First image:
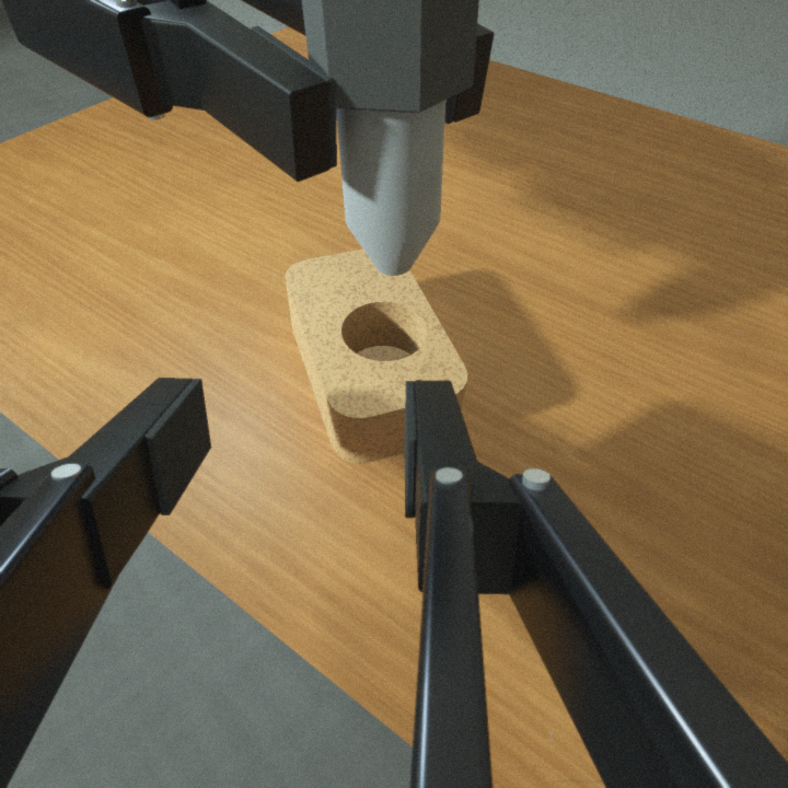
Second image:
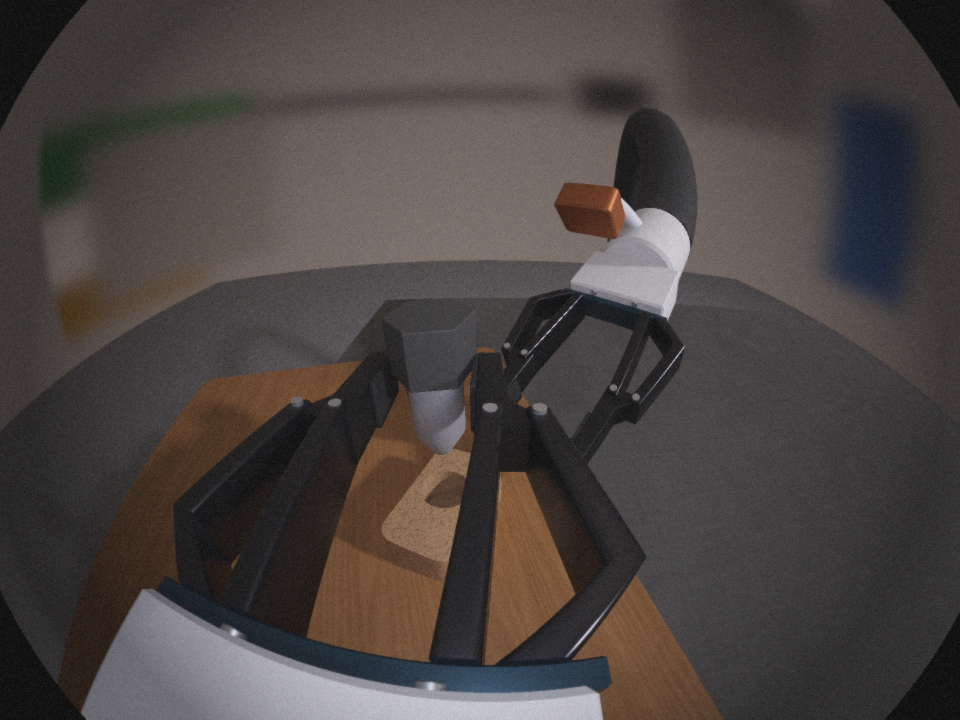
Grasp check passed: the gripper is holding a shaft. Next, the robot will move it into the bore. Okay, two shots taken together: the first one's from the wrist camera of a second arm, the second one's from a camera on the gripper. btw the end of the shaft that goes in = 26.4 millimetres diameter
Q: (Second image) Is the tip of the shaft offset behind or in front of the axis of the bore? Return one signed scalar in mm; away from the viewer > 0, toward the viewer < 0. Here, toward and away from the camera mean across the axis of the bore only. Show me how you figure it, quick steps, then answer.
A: The second image: leading end at (442, 447), bore at (445, 488)
The first image: leading end at (394, 265), bore at (384, 330)
Let g be the gap along the axis, d the offset away from the second image's camera, and s the offset to the right in the second image
s ≈ 0.7 mm
In the second image it looks 22.1 mm out along the axis: 0.66 g + 0.75 d = 22.1
In the first image it looks 19.2 mm out along the axis: 0.72 g - 0.44 d - 0.54 s = 19.2
Solving: g = 29.4 mm, d = 3.6 mm
Answer: +3.6

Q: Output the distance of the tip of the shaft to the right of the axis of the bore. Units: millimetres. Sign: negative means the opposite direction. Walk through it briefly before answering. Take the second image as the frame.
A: Leading end at (442, 447), bore at (445, 488)
Gap along the axis ≈ 29.3 mm
Pushed straight in, it lands at (446, 484)
Its miss has a component of 1.1 px to the right
Scale that way ≈ 1.71 px/mm
Offset = 1.1 / 1.71 = 0.6 mm
Answer: +0.6

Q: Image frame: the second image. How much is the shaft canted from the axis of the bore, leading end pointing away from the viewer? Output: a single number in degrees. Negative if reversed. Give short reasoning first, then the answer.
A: Leading end at (442, 447)
50 mm back along its center line: (433, 369)
If it were straight, that would be at (434, 364)
The difference has a component of 4.0 px toward the viewer
At about 1.05 px/mm, that's 4.0 / 1.05 = 3.8 mm
Its upper end leans asin(3.8 / 50) = 4° that way, so its leading end points away from the viewer
Answer: +4
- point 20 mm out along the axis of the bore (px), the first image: (385, 283)
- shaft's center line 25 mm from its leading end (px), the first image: (392, 185)
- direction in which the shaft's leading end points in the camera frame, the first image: [0.02, 0.69, 0.73]
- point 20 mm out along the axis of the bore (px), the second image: (442, 465)
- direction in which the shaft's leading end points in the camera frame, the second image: [0.00, 0.85, 0.53]
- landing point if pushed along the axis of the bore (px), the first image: (391, 336)

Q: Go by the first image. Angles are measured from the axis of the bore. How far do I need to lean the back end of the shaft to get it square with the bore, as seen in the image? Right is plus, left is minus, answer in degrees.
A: 3°

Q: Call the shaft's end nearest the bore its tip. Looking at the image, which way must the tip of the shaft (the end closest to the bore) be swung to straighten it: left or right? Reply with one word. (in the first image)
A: left
